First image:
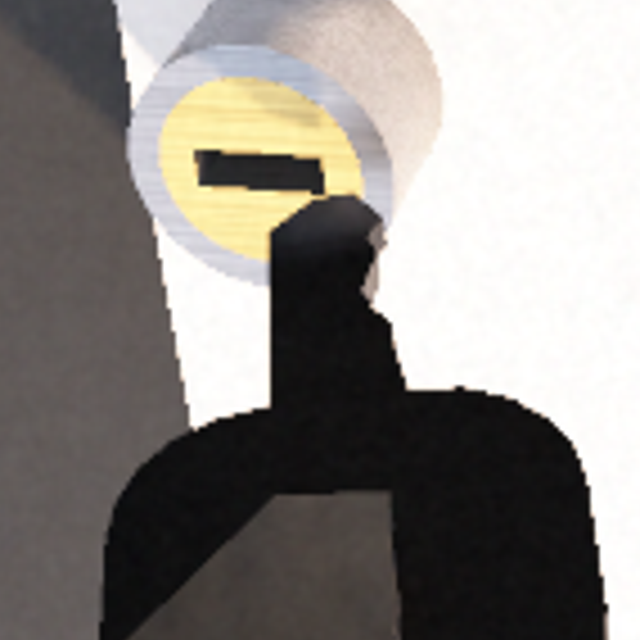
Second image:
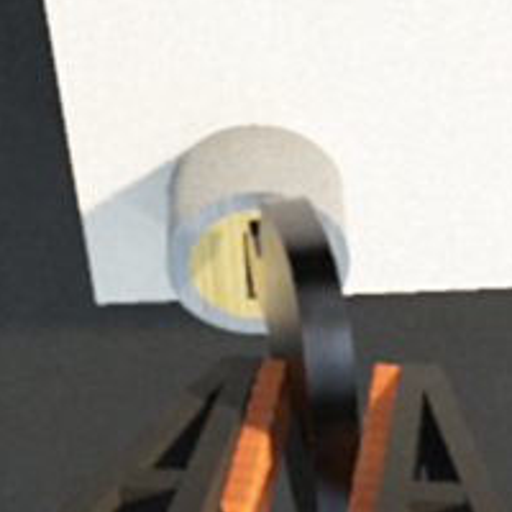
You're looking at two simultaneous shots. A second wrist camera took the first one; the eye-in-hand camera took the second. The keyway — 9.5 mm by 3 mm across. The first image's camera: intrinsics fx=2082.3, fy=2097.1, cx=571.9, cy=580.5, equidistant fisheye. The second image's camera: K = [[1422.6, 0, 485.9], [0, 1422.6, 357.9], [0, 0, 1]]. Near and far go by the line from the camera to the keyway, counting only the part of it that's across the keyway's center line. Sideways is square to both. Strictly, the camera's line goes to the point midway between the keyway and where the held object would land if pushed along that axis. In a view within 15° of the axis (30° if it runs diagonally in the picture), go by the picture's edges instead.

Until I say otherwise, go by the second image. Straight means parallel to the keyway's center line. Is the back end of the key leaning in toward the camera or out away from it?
toward
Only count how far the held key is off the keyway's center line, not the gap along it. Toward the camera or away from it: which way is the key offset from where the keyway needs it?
Toward
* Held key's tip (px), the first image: (336, 209)
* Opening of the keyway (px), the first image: (259, 171)
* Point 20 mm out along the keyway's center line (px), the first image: (152, 339)
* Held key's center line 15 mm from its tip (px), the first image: (341, 361)
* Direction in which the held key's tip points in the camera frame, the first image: [-0.10, -0.75, 0.66]
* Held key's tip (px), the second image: (258, 238)
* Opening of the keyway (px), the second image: (259, 265)
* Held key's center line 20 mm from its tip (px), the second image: (286, 315)
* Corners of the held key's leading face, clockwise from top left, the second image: (245, 227), (269, 224), (271, 249), (248, 251)
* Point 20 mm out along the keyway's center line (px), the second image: (263, 398)
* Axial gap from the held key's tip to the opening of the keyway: 4 mm
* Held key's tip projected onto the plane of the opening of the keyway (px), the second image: (258, 215)
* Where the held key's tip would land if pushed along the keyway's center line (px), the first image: (353, 180)
